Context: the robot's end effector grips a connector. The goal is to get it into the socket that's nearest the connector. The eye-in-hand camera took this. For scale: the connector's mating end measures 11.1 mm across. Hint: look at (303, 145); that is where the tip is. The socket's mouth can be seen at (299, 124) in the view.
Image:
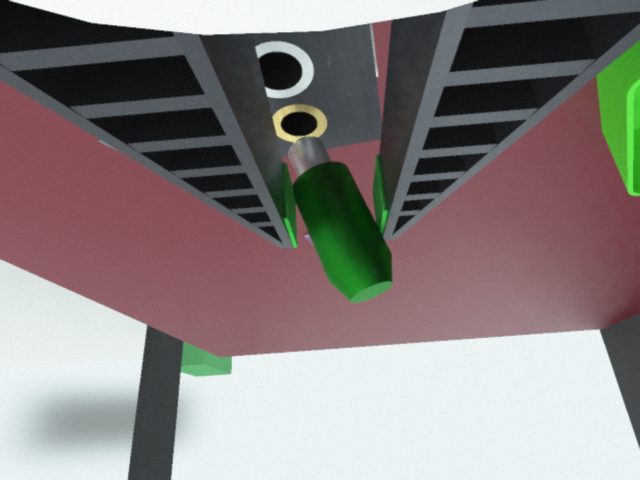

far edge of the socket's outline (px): (299, 136)
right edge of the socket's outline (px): (317, 123)
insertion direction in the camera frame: [-0.05, -0.91, 0.42]
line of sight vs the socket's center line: 49°
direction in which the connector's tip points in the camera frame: [-0.36, -0.84, 0.41]
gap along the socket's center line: 0.8 cm
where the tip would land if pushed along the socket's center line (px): (302, 123)

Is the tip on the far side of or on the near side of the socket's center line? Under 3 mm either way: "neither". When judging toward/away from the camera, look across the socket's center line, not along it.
neither

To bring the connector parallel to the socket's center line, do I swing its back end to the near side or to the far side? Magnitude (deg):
1° to the far side

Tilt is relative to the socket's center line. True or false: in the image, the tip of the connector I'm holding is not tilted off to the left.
False
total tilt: 18°
